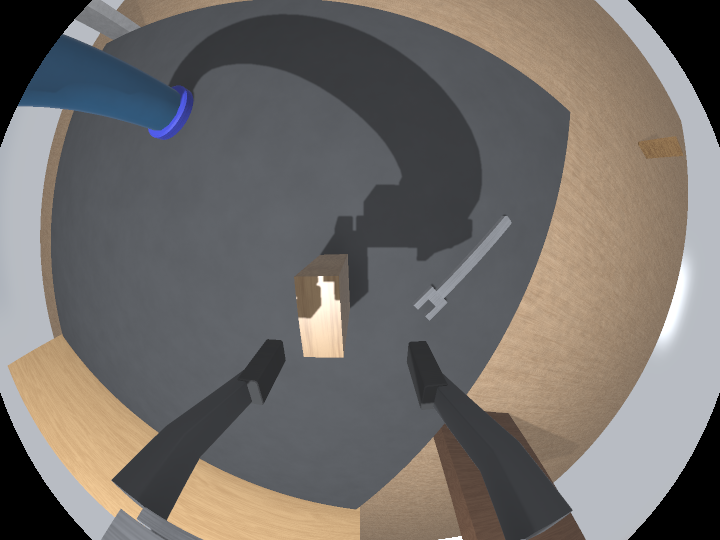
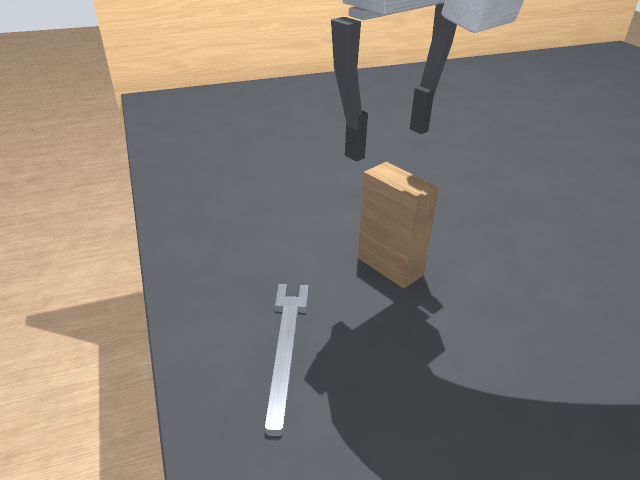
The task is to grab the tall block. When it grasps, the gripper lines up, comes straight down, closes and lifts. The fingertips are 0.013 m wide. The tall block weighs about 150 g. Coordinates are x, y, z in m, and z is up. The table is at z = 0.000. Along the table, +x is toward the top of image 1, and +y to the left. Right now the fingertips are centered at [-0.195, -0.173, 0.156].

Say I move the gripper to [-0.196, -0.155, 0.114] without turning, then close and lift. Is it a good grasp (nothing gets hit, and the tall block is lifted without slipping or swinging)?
No

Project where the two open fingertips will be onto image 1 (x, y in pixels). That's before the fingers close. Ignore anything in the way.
[278, 323] and [373, 325]

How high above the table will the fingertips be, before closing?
0.114 m

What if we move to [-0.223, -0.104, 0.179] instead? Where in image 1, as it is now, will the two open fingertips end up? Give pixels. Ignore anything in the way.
[189, 390] and [287, 410]

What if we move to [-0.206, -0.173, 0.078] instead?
[311, 318] and [391, 318]

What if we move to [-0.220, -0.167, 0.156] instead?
[282, 382] and [395, 386]

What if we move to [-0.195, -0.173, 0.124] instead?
[297, 328] and [399, 329]

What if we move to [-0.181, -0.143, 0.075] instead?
[279, 289] and [358, 290]

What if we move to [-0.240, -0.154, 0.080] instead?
[294, 349] and [369, 351]

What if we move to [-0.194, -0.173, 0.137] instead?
[292, 335] and [402, 336]

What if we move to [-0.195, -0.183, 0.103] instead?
[316, 317] and [408, 317]
